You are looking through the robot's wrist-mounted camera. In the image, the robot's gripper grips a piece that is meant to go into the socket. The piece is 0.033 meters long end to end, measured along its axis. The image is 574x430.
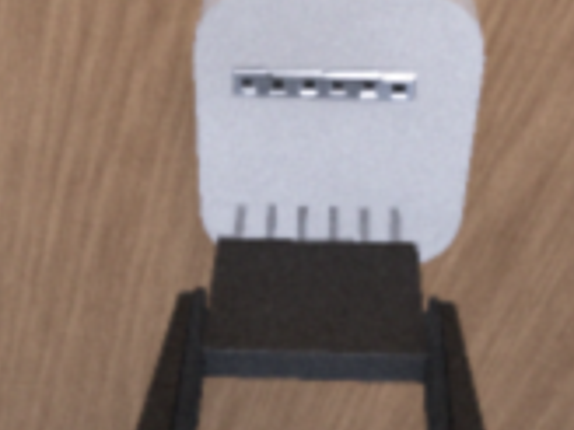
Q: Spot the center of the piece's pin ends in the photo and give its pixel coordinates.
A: (318, 209)
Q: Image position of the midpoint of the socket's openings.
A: (323, 87)
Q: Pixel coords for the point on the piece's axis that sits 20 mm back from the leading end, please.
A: (316, 297)
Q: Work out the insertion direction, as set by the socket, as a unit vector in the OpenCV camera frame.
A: [0.02, -0.58, 0.82]
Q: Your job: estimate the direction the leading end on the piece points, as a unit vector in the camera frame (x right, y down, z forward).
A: [0.02, -0.60, 0.80]
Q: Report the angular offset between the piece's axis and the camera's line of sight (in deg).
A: 42
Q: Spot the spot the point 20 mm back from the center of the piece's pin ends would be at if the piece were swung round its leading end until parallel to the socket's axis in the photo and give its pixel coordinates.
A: (316, 295)
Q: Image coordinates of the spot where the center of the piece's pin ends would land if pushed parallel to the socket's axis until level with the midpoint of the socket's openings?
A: (318, 161)
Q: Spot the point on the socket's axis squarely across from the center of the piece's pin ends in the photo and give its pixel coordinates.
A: (322, 132)
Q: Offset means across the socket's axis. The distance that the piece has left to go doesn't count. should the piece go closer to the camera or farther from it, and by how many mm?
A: closer to the camera, 15.8 mm
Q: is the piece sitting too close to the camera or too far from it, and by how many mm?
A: too far from the camera, 15.8 mm
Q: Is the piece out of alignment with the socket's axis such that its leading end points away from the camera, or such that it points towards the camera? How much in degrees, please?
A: 1° towards
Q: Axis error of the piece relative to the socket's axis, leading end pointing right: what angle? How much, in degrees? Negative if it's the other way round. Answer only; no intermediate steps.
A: 0
